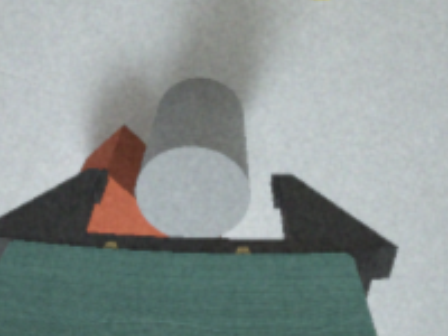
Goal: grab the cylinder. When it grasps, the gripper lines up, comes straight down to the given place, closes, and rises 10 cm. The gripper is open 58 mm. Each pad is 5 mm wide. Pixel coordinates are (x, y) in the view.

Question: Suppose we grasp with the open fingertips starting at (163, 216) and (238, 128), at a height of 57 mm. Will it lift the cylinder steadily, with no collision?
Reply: Yes.
